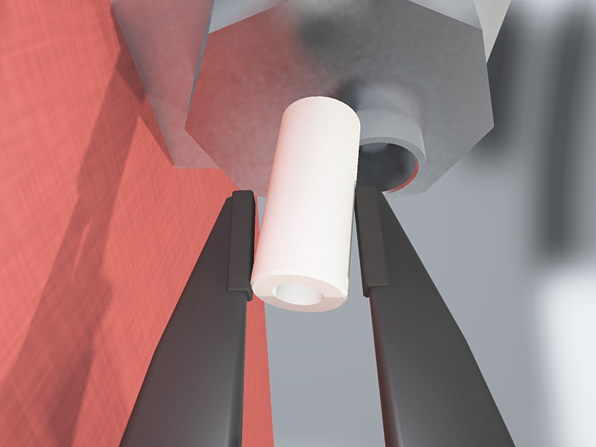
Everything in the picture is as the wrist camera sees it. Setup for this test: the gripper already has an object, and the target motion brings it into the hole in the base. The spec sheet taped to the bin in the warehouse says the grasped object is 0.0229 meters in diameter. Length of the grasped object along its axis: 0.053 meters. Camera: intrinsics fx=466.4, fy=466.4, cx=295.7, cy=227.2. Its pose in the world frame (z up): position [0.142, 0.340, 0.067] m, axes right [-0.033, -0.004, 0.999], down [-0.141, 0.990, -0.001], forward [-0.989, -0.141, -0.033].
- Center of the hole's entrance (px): (374, 171)
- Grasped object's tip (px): (320, 126)
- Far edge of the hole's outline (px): (374, 194)
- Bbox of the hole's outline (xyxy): [334, 144, 416, 194]
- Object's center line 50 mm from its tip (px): (299, 283)
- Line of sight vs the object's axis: 47 degrees
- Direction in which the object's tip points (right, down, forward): [0.13, -0.85, 0.51]
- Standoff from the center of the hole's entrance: 8.3 mm
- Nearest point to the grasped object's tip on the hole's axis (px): (376, 190)
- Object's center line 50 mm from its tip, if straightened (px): (322, 283)
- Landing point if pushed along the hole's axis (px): (320, 105)
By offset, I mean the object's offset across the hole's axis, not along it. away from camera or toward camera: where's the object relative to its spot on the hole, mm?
toward camera, 33.6 mm
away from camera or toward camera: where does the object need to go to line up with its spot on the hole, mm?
away from camera, 33.6 mm
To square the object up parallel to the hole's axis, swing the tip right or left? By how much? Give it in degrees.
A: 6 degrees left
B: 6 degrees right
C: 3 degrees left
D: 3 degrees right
A
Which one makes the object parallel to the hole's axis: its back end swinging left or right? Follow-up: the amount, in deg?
Right, 6 degrees
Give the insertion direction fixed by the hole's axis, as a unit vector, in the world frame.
[-0.40, -0.92, 0.00]
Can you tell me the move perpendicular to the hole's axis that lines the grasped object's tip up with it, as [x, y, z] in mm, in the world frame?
[-29.0, 12.6, 19.9]
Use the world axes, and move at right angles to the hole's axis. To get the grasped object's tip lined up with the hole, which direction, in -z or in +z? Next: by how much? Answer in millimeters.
+z, 19.9 mm
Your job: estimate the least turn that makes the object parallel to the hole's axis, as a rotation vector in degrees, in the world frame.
[6, -3, 0]
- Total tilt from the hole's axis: 6 degrees
